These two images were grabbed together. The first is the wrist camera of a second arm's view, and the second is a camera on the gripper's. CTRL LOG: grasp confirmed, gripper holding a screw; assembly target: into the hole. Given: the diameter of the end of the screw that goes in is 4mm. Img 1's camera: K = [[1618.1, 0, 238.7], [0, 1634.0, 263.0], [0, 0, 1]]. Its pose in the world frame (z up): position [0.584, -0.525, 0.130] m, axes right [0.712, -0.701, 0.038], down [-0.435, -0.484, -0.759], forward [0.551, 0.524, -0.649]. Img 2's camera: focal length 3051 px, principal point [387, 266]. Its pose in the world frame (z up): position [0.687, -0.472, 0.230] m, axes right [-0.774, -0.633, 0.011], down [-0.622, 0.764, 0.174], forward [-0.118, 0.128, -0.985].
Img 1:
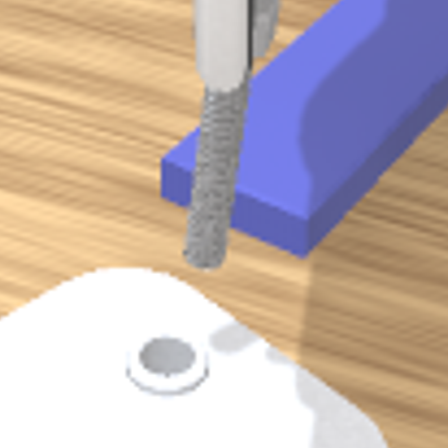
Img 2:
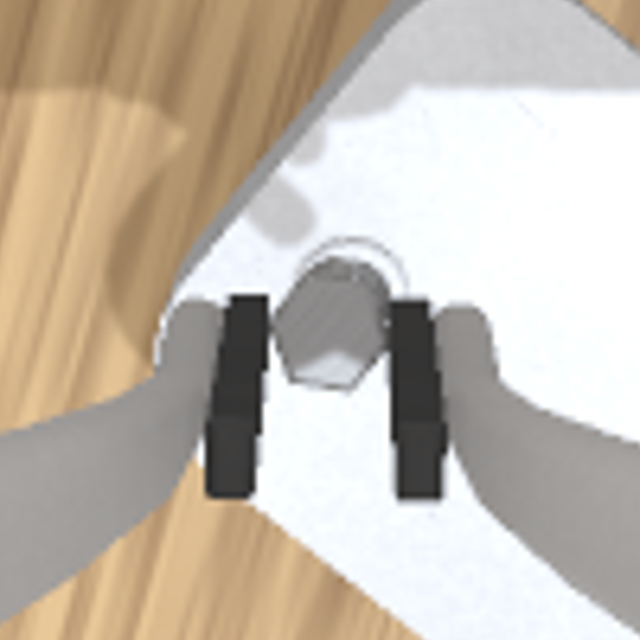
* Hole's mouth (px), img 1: [167, 356]
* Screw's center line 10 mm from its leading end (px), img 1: [215, 172]
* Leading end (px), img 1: [204, 257]
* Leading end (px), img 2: [335, 285]
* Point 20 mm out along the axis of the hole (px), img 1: [169, 193]
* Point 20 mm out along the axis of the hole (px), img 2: [351, 357]

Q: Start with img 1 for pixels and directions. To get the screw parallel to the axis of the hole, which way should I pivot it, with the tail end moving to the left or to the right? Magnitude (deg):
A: Left, 5 degrees

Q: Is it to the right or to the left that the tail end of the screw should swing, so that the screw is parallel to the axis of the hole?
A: Left
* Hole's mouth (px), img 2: [352, 299]
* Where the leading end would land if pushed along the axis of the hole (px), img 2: [336, 254]
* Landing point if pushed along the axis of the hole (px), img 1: [201, 352]
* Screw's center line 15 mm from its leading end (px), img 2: [332, 310]

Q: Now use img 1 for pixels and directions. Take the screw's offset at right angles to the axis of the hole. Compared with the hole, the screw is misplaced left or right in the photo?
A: Right

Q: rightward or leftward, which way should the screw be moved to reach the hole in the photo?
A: leftward

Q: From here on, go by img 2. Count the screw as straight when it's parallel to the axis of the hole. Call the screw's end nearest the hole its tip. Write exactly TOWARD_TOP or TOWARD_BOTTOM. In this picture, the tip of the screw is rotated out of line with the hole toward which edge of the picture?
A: TOWARD_BOTTOM

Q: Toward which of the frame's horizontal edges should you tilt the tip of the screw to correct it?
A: Toward the top edge

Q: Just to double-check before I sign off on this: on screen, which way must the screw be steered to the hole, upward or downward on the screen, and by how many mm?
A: Downward, 3 mm

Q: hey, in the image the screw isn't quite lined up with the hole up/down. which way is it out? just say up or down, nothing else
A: up
